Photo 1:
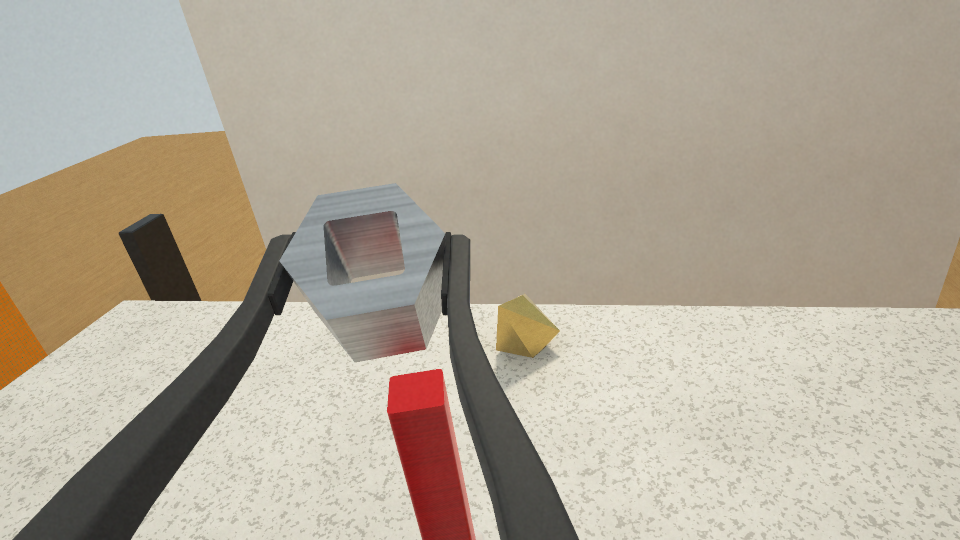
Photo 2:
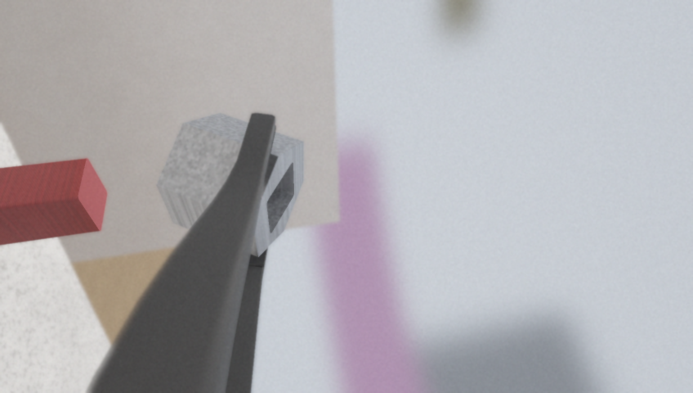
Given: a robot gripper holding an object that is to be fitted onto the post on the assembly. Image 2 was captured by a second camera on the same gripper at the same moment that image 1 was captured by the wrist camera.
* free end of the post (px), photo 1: (415, 390)
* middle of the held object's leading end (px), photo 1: (384, 300)
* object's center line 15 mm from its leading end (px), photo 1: (371, 267)
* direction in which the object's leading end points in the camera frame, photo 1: [0.00, 0.46, 0.89]
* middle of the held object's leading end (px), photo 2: (195, 166)
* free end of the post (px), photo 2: (94, 194)
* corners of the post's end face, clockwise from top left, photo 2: (87, 156), (107, 192), (100, 232), (77, 197)
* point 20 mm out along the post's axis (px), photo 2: (184, 183)
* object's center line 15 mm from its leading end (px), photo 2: (251, 187)
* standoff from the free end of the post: 23 mm
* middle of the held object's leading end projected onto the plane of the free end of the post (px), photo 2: (91, 179)
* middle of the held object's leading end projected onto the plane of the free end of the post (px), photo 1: (404, 384)
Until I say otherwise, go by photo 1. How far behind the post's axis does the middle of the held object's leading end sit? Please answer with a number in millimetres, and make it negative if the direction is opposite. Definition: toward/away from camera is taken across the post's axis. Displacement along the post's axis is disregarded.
3
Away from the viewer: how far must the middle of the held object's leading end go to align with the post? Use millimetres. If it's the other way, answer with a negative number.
-3
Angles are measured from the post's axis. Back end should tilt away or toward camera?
away
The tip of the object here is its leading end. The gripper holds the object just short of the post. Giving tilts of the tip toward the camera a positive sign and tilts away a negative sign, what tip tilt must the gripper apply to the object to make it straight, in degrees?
+34°
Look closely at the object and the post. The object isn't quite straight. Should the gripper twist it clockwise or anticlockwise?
clockwise
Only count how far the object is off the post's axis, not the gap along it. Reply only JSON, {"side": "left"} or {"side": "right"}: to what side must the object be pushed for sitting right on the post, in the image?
{"side": "right"}
